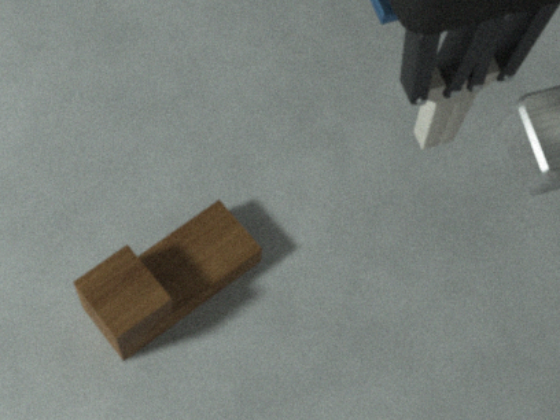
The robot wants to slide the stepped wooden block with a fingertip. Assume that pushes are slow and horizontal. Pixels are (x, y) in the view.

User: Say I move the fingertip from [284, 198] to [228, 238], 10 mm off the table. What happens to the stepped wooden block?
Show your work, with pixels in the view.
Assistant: In the view, it goes mostly left.
The center of mass is at [157, 284].
The push's line passes through the center of mass.
Pushing left, through the center of mass, slides it with almost no turn.
Answer: It slides along with almost no turn.
